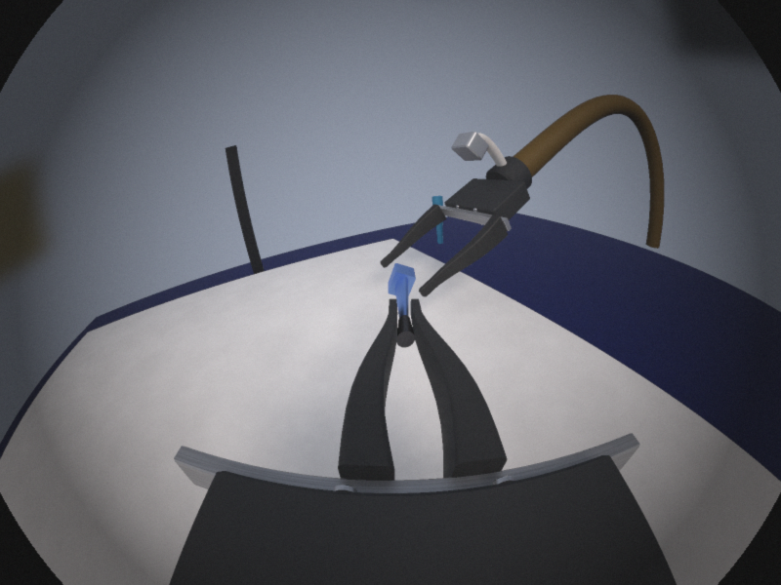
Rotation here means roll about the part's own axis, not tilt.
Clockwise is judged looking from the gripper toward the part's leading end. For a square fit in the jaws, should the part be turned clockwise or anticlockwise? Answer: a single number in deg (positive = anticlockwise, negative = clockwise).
18

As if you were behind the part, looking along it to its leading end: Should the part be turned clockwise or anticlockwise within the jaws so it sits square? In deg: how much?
Anticlockwise, 18°
